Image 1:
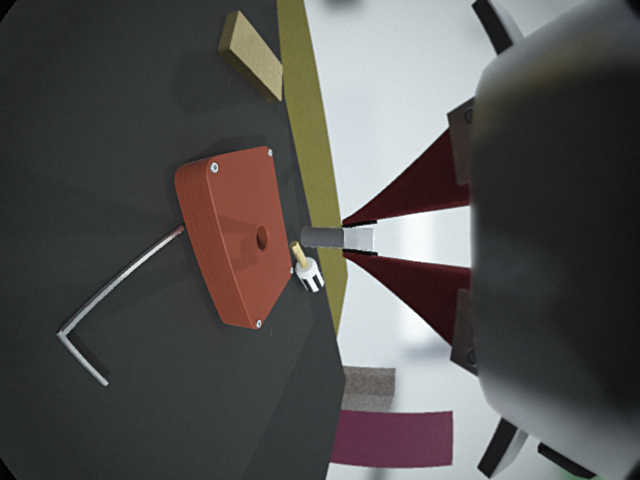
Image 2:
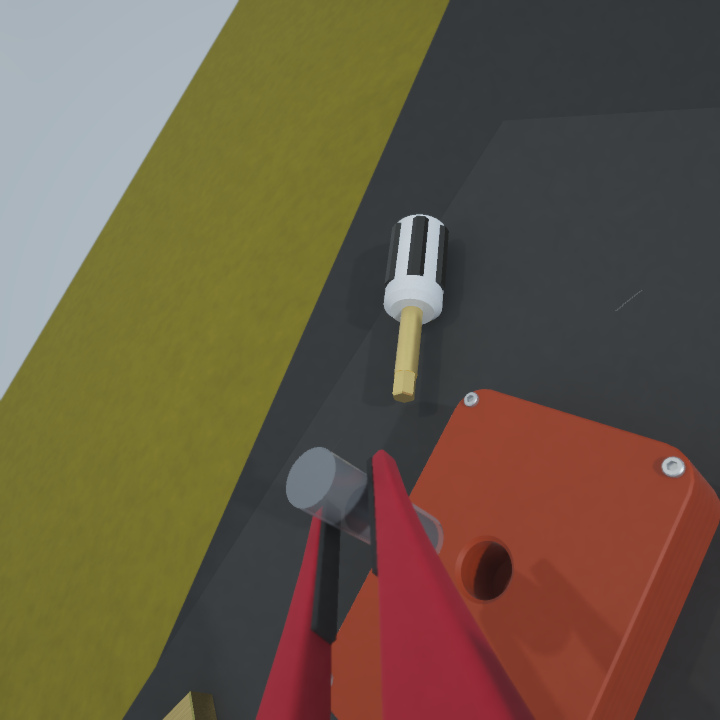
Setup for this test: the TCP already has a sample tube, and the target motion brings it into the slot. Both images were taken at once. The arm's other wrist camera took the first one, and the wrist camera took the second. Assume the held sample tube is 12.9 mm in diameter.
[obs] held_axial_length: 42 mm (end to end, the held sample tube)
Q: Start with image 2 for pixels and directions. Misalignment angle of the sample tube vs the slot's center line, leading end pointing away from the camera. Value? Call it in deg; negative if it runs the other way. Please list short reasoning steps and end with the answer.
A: If it were straight, the sample tube would be seen about 39° from end-on
It's seen about 36° from end-on
Its back end leans 39 - 36 = 3° nearer to the camera, so its leading end points further from the camera
So: 3
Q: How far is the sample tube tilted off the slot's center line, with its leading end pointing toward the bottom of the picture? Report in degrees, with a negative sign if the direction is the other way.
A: 2
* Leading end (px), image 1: (303, 236)
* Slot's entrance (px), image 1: (263, 238)
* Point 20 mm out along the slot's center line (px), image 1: (291, 237)
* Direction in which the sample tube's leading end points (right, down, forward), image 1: [-0.96, -0.04, 0.28]
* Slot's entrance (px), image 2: (483, 568)
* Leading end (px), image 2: (422, 541)
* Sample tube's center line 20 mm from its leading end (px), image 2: (375, 514)
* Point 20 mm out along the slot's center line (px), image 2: (442, 548)
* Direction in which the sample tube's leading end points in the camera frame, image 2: [0.59, 0.49, 0.63]
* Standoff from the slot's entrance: 27.8 mm
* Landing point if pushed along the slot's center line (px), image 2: (481, 569)
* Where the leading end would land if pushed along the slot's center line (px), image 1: (263, 237)
